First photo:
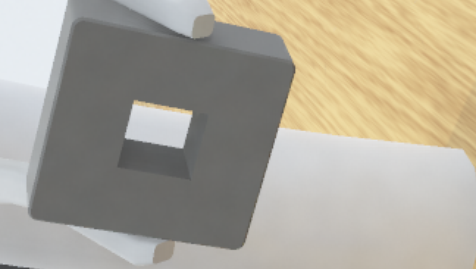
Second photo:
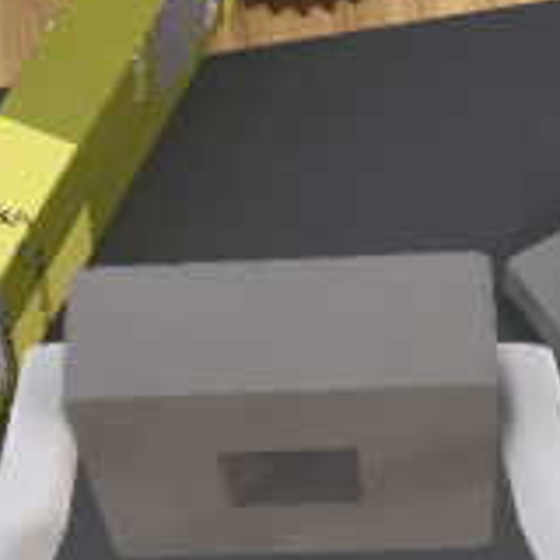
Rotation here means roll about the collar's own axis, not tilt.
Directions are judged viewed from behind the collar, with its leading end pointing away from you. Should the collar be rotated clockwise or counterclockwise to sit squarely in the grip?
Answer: Clockwise
